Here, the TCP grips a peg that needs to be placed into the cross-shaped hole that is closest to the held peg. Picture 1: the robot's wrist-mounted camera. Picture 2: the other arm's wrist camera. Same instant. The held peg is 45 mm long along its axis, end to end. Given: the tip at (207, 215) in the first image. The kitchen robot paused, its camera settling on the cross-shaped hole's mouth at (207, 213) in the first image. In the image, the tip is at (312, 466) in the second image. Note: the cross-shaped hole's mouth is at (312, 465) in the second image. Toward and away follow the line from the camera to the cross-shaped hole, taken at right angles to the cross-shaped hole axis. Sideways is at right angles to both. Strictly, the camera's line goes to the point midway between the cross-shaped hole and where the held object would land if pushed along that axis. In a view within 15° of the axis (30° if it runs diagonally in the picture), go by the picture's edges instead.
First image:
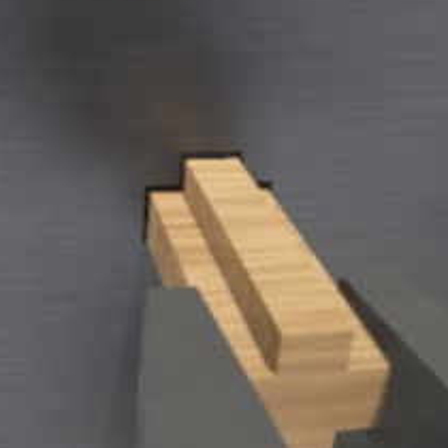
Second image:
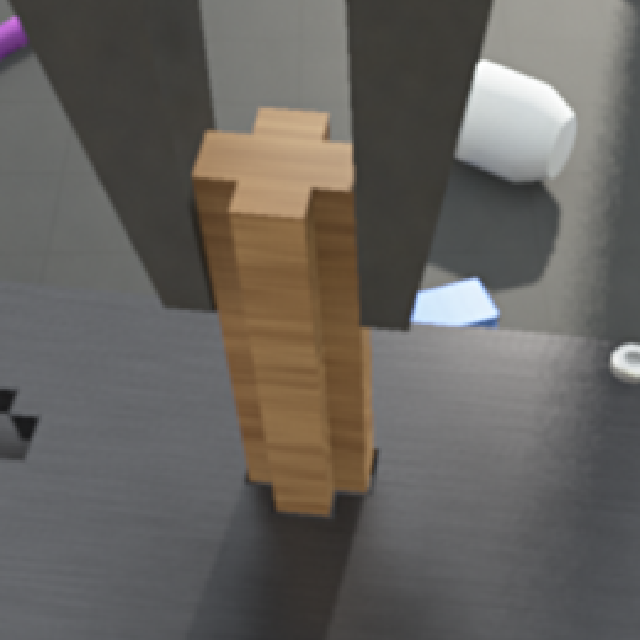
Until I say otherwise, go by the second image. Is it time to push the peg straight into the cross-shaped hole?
Yes. It's lined up and straight, so push it straight in.
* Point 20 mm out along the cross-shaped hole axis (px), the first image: (244, 281)
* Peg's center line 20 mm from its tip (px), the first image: (244, 284)
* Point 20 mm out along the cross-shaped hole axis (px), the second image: (301, 355)
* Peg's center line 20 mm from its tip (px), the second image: (300, 355)
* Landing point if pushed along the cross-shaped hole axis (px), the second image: (312, 467)
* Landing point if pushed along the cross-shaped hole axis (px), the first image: (207, 215)
